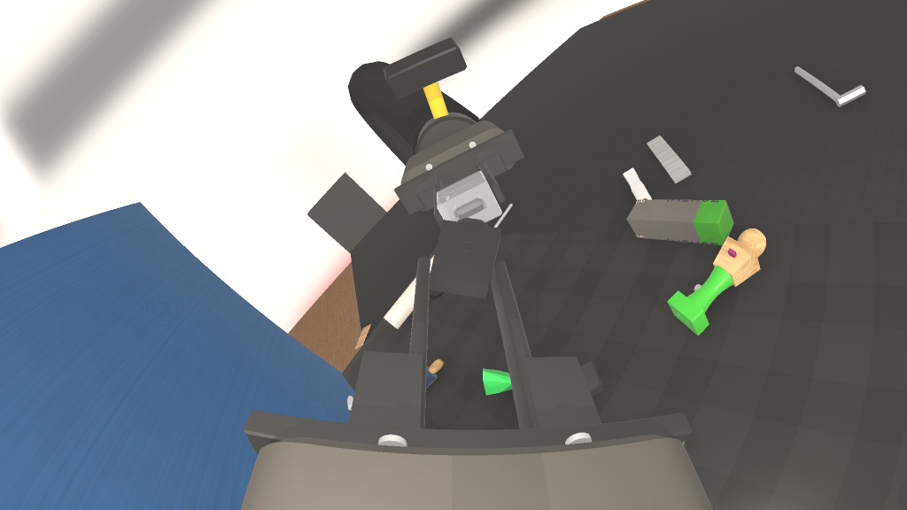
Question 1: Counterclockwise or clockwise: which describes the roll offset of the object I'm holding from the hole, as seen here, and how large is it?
Clockwise, 32°.
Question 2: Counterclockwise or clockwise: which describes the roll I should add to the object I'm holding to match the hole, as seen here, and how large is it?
Counterclockwise, 32°.
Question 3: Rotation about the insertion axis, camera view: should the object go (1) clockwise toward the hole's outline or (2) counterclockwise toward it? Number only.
2
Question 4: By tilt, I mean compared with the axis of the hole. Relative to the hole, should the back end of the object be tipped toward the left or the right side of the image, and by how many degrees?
Toward the right side, 14 degrees
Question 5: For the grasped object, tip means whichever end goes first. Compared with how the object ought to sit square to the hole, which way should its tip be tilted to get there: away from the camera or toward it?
Away from the camera
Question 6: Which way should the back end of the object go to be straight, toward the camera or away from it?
Toward the camera, by 3°.
